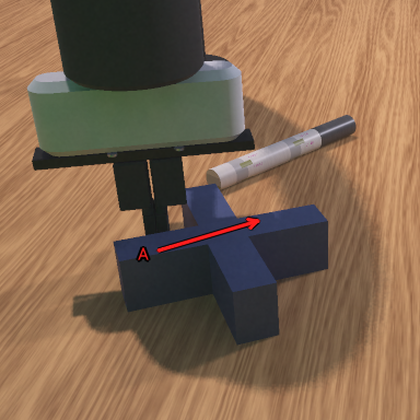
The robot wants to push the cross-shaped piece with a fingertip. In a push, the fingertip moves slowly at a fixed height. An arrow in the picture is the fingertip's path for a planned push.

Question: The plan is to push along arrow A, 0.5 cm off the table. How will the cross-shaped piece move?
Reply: It slides, and turns clockwise by about 45° (seen from above).
